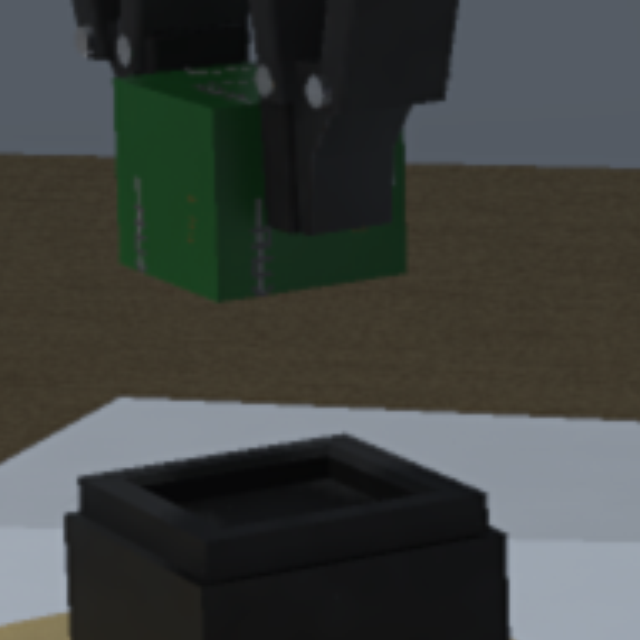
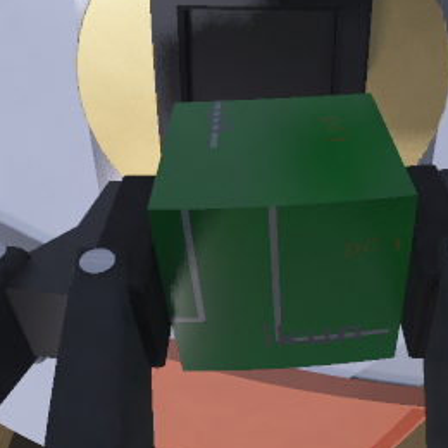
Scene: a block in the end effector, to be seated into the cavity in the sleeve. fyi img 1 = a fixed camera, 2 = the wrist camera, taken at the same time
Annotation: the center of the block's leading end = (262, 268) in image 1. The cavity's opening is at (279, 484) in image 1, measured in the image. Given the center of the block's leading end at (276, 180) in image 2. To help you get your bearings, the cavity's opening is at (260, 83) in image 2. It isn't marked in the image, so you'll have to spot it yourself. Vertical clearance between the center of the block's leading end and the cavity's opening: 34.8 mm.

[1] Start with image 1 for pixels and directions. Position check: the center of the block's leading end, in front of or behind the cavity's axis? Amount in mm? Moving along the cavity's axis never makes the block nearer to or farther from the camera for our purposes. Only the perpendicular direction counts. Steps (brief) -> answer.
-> Image 1: leading end at (262, 268), cavity at (279, 484)
Image 2: leading end at (276, 180), cavity at (260, 83)
Let g be the gap along the axis, d the offset away from image 1's camera, and s the offset to the right in image 1
s ≈ -1.2 mm
In image 1 it looks 32.7 mm out along the axis: 0.97 g + 0.25 d = 32.7
In image 2 it looks 3.3 mm across the axis (right is positive): -0.91 d + 0.41 s = 3.3
Solving: g = 34.8 mm, d = -4.2 mm
Answer: in front, 4.2 mm
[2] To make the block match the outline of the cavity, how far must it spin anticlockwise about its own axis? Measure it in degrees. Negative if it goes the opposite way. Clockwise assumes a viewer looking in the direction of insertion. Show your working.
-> Across its leading end, its midline runs from (167, 282) to (353, 255)
Matched to the cavity, that would run from (165, 281) to (356, 256)
So it's rolled about 3° anticlockwise
Answer: -3
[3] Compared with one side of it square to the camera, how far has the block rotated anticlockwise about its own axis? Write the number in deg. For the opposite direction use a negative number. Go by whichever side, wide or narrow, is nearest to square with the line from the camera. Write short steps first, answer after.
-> Across its leading end, its midline runs from (167, 282) to (353, 255)
Square to the camera, that would run from (155, 271) to (367, 265)
So it's rolled about 28° anticlockwise
Answer: 28
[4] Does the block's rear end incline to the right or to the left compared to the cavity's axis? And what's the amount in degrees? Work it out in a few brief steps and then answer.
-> Leading end at (262, 268)
20 mm back along its center line: (258, 139)
If it were straight, that would be at (256, 138)
The difference has a component of 2.1 px to the right
At about 6.61 px/mm, that's 2.1 / 6.61 = 0.3 mm
Its rear end leans asin(0.3 / 20) = 1° that way, so its leading end points to the left
Answer: right, 1°
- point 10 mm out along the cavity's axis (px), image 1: (276, 421)
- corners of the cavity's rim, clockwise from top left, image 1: (133, 478), (327, 447), (427, 490), (227, 525)
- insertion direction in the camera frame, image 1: [0.04, 0.98, 0.17]
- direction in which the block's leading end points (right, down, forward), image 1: [0.02, 0.98, 0.20]
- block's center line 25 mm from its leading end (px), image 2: (285, 279)
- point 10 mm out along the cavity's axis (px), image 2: (259, 102)
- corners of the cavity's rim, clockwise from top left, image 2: (183, 11), (338, 13), (330, 147), (189, 145)
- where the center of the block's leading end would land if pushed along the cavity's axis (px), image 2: (274, 94)
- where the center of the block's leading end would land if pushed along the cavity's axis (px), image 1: (271, 491)
